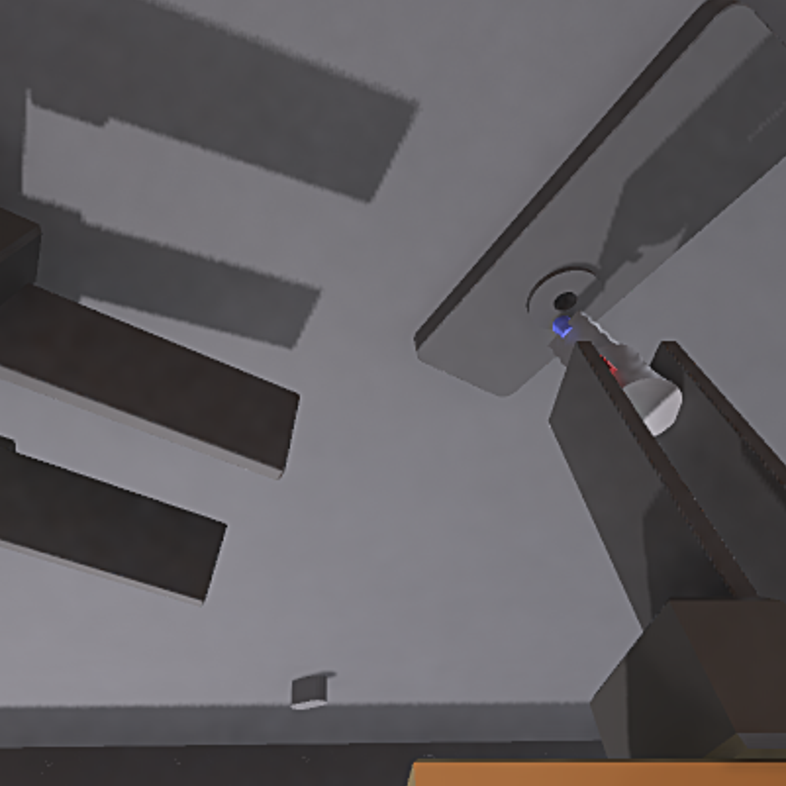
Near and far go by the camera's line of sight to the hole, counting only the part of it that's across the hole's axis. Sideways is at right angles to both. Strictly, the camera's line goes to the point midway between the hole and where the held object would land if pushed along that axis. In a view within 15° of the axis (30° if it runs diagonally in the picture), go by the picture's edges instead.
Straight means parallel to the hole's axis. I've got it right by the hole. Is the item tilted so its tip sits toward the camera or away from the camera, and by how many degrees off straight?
Tip away from the camera, 13°
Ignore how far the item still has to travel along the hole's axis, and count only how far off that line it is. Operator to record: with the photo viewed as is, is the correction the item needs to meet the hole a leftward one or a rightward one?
Rightward
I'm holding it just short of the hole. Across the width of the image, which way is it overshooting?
To the left.
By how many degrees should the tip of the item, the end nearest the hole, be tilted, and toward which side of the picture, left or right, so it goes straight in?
8° to the right
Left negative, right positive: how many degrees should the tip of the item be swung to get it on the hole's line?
8°
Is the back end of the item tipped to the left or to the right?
right
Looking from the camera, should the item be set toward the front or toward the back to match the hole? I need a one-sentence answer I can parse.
It should be set toward the front.
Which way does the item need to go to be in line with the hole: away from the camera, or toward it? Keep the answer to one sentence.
It needs to go toward the camera.
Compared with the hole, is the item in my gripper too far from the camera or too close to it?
It's too far from the camera.
